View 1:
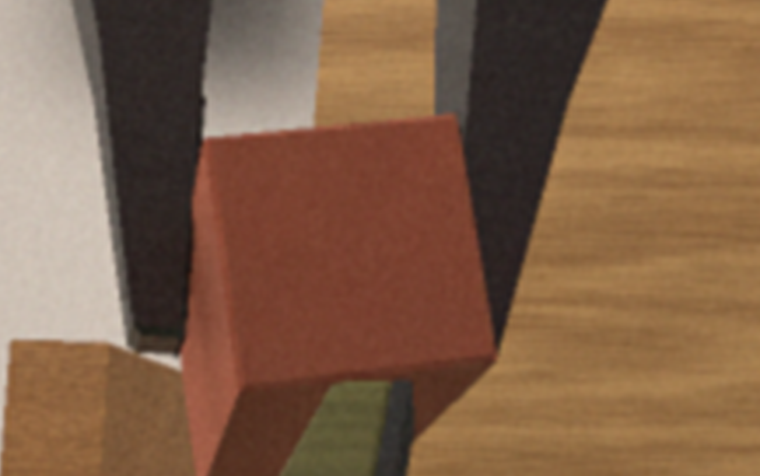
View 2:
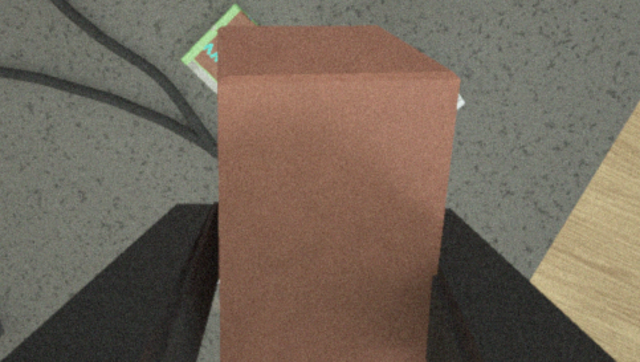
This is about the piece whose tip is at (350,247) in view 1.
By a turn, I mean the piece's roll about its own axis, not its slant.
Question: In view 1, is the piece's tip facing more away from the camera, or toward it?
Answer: toward
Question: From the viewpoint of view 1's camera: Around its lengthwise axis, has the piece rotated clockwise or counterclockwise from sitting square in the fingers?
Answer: counterclockwise
